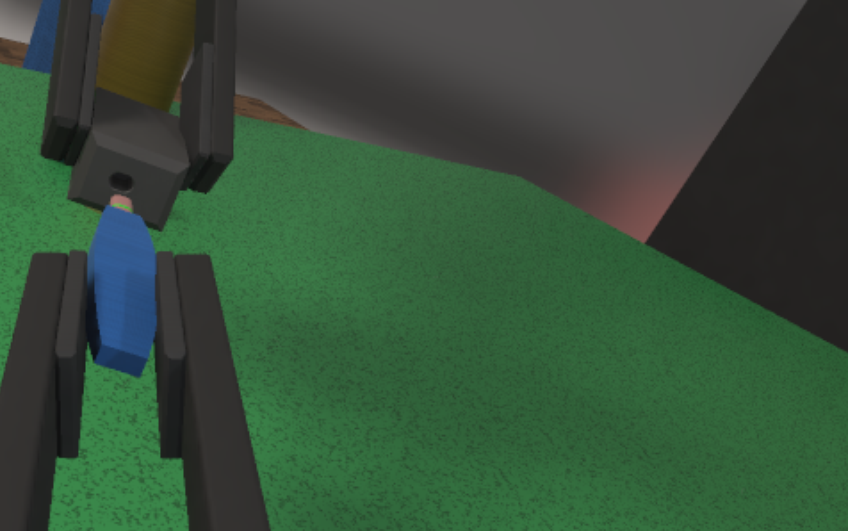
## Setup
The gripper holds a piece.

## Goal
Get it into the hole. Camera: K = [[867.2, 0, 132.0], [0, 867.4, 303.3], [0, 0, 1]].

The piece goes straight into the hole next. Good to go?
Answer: Yes. It's lined up and straight, so push it straight in.
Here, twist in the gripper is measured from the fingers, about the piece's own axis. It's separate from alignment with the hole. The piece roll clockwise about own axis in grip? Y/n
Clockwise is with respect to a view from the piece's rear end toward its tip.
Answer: Yes
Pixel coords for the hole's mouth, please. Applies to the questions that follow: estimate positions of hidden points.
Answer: [121, 182]
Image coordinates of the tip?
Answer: [121, 202]
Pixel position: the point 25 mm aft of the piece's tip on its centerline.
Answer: [121, 263]
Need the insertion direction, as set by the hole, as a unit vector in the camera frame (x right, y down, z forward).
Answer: [-0.01, -0.45, 0.89]
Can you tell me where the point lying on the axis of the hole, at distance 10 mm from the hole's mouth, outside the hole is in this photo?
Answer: [121, 201]
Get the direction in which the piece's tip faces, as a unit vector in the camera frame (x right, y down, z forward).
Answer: [-0.01, -0.45, 0.89]
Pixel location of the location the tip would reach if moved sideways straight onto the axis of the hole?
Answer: [121, 203]
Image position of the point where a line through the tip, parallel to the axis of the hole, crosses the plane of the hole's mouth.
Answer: [121, 182]
